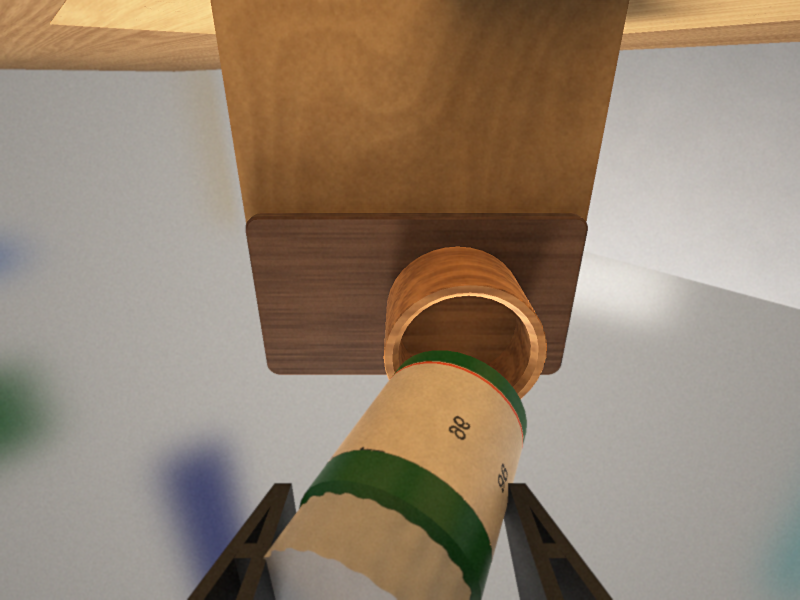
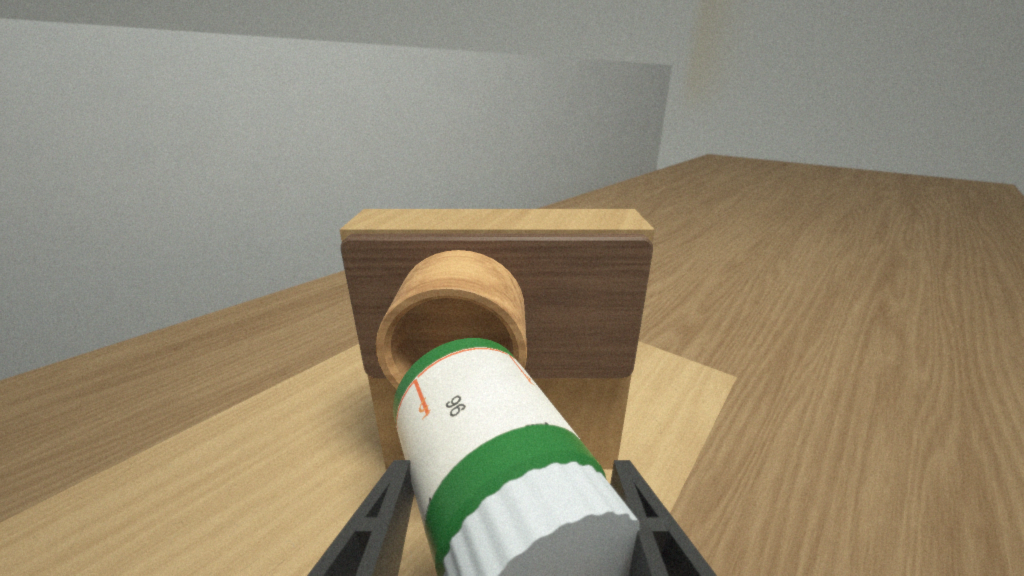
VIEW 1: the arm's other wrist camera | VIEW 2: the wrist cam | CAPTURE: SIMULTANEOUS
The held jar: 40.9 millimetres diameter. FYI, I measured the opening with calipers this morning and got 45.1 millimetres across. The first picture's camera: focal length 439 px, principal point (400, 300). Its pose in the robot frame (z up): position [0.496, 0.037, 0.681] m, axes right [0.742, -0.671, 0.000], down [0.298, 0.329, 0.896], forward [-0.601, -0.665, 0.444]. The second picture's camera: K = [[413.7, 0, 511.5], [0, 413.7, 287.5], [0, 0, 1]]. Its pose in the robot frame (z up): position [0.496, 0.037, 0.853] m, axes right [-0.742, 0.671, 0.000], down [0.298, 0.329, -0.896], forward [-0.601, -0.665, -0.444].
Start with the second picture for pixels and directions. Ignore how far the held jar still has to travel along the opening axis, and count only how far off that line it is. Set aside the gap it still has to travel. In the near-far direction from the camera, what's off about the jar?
It's too near the camera.
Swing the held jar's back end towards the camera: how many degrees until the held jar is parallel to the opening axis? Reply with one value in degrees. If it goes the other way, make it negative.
-7
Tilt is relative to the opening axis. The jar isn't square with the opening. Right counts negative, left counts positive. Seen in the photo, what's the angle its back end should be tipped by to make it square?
23°
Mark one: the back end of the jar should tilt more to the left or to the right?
left
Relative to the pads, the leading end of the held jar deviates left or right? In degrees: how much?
24° left
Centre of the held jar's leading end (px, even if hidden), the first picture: (456, 406)
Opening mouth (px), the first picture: (465, 358)
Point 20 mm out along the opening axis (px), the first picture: (474, 396)
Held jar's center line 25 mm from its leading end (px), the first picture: (426, 469)
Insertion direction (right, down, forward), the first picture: [0.00, -0.44, 0.90]
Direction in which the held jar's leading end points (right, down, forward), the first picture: [0.41, -0.43, 0.80]
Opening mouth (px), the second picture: (451, 355)
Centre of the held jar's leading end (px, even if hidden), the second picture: (458, 392)
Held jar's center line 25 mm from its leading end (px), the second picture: (487, 448)
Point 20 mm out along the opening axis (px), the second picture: (443, 392)
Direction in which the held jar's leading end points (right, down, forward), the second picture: [-0.41, -0.38, 0.83]
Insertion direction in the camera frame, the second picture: [0.00, -0.44, 0.90]
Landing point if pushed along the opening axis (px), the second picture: (465, 351)
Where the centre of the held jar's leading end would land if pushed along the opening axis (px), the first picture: (449, 362)
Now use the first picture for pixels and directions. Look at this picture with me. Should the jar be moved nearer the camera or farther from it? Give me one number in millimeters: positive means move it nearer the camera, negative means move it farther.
+0.6 mm
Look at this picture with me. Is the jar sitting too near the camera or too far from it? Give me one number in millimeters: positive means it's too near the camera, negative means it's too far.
-0.6 mm
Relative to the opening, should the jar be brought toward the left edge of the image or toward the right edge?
It should be brought toward the right edge.
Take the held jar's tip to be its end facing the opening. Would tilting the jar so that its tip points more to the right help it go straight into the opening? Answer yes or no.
no
